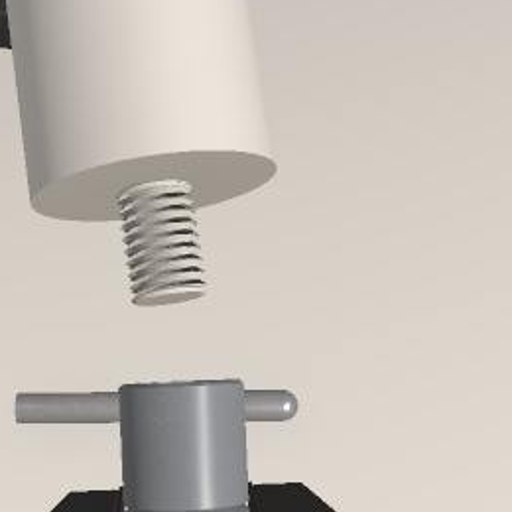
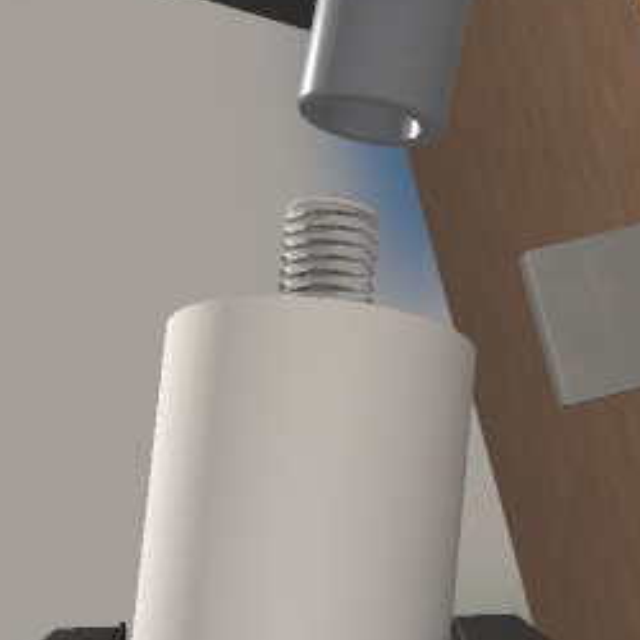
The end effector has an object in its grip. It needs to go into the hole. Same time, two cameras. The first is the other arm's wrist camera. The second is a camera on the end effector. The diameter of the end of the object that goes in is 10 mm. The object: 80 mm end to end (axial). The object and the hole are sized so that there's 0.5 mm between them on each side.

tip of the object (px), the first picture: [169, 299]
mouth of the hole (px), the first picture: [180, 382]
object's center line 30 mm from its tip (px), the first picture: [136, 73]
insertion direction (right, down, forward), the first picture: [0.04, 1.00, -0.02]
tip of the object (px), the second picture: [333, 211]
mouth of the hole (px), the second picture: [369, 121]
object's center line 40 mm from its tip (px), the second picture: [295, 590]
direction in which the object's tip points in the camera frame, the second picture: [0.11, -0.97, 0.21]
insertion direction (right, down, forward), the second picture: [0.20, -0.97, 0.11]
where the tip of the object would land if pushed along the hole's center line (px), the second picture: [352, 115]
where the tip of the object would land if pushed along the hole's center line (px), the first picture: [173, 382]

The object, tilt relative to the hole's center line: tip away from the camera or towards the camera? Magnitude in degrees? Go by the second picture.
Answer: away, 5.7°

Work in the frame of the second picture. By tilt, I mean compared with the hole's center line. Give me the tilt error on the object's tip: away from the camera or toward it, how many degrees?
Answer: Away from the camera, 5.7°

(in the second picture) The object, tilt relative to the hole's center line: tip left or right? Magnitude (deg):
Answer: left, 5.2°

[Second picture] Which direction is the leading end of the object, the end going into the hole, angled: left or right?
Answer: left

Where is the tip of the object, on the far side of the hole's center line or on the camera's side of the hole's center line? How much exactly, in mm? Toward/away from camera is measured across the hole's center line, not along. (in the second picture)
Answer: camera's side, 0.9 mm

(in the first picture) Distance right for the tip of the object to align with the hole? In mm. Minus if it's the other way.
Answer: 0.9

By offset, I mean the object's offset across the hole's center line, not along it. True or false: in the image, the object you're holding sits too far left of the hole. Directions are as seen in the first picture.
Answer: True
